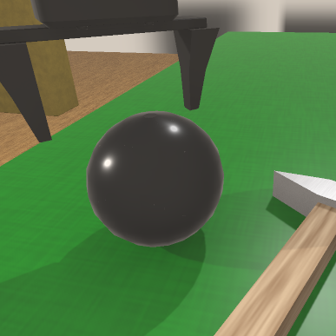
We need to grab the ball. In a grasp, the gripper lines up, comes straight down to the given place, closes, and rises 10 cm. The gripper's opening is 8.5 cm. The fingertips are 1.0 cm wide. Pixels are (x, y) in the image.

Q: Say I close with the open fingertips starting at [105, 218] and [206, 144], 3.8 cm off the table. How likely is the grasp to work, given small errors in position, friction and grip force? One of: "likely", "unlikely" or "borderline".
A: likely
